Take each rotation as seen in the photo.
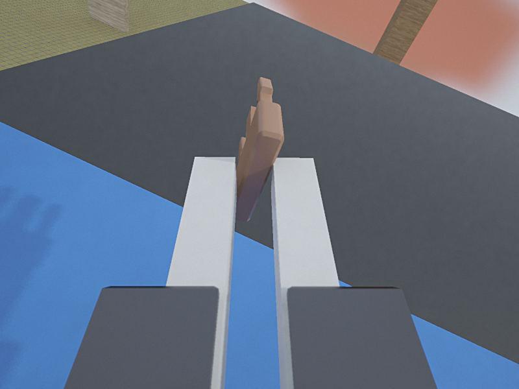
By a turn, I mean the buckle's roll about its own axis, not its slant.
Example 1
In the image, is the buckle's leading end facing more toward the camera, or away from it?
Away

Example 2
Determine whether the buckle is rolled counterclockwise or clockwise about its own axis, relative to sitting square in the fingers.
Clockwise
